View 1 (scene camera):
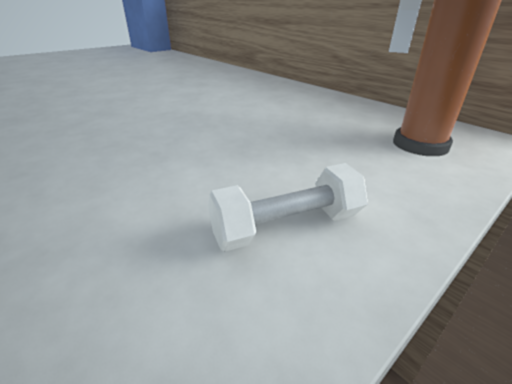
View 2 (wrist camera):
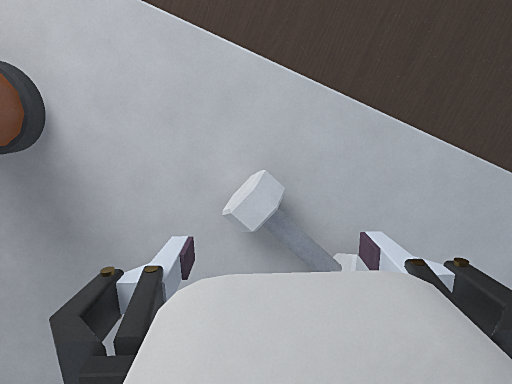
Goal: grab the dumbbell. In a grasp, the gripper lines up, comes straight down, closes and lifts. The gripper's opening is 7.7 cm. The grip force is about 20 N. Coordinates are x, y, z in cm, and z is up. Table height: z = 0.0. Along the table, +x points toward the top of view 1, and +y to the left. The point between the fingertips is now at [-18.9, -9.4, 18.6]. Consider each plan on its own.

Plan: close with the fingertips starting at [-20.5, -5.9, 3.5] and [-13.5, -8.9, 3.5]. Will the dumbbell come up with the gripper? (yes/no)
no

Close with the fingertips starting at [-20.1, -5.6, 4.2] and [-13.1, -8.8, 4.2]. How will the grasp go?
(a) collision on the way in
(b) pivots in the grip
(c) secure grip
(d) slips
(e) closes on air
d
